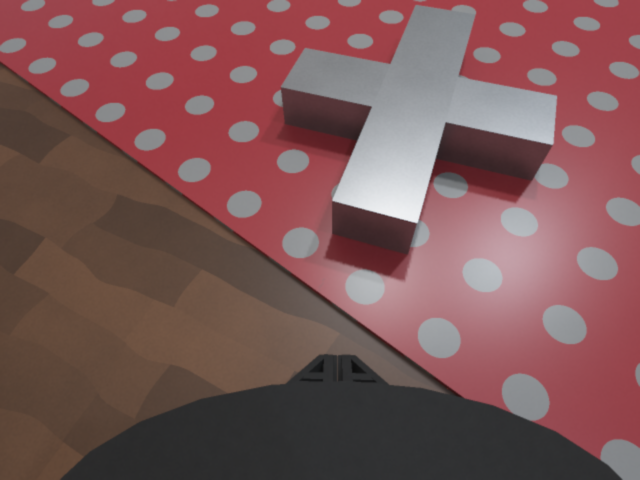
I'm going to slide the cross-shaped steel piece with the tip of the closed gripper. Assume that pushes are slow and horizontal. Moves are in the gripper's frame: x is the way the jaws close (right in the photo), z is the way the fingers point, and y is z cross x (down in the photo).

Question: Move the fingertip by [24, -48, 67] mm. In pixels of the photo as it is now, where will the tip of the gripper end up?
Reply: [405, 139]

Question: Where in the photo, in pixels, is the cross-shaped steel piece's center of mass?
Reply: [412, 110]

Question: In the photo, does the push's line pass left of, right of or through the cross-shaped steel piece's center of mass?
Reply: Through it

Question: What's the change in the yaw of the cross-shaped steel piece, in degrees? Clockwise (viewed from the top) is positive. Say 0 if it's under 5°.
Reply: 0
